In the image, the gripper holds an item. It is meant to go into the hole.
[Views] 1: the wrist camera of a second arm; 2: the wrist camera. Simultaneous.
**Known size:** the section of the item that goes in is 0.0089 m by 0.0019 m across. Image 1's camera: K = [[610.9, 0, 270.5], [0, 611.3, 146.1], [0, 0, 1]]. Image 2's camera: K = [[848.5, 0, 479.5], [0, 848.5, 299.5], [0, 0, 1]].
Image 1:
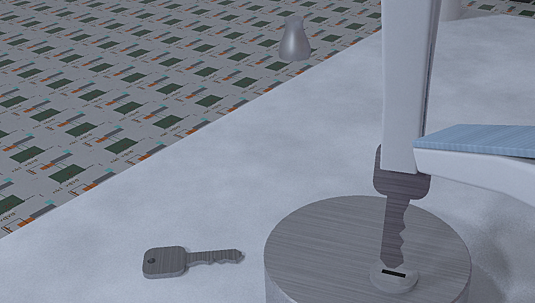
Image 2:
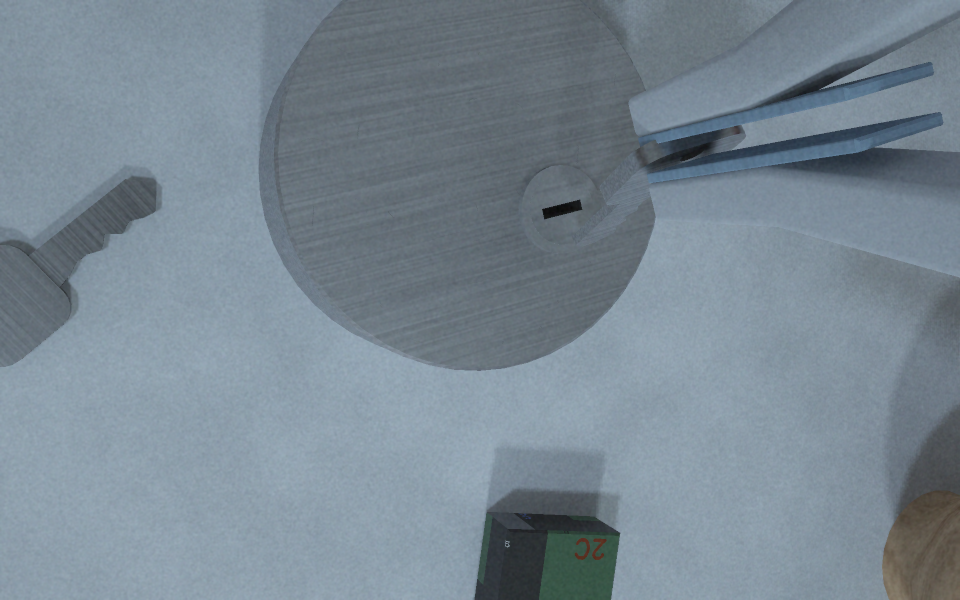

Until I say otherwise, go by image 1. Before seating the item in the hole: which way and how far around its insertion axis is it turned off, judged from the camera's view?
counterclockwise 3°

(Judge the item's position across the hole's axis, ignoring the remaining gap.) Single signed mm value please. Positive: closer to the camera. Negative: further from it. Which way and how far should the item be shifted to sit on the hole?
-6.7

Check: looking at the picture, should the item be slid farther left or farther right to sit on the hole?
Farther right

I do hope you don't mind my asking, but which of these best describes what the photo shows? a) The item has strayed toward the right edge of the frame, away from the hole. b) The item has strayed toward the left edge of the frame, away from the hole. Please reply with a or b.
b

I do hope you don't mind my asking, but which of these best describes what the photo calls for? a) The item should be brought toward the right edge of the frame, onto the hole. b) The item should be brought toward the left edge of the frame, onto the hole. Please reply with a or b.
a

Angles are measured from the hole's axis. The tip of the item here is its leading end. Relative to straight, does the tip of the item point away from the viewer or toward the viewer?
toward

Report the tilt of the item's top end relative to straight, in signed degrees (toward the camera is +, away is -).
-19°

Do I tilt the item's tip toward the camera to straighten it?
No.

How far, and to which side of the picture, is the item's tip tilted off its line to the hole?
2° to the left

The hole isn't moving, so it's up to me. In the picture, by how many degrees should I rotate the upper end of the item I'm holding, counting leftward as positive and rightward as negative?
2°
